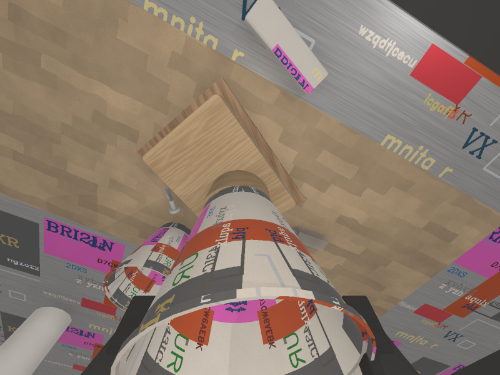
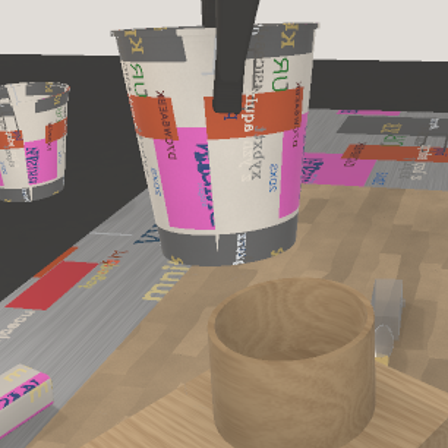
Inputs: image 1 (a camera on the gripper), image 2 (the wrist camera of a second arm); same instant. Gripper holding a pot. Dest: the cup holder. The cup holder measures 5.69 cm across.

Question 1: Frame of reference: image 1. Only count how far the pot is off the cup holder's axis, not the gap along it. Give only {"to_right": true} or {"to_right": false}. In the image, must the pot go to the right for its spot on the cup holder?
{"to_right": false}

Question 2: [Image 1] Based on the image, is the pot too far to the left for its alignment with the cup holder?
No

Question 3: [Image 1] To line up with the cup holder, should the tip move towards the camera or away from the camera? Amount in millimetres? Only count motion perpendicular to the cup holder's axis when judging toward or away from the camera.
away, 21 mm

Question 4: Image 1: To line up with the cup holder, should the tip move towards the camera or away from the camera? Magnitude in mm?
away, 21 mm
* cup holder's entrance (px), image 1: (235, 218)
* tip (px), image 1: (239, 218)
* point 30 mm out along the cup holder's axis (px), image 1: (231, 243)
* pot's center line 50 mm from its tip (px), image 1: (244, 286)
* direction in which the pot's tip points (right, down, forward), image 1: [-0.09, -0.43, 0.90]
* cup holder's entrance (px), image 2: (291, 316)
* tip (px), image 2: (230, 243)
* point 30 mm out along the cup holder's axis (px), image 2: (288, 242)
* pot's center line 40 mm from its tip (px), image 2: (224, 135)
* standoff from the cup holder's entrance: 30 mm
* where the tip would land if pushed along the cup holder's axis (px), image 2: (234, 316)
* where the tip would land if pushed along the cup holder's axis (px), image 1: (242, 197)
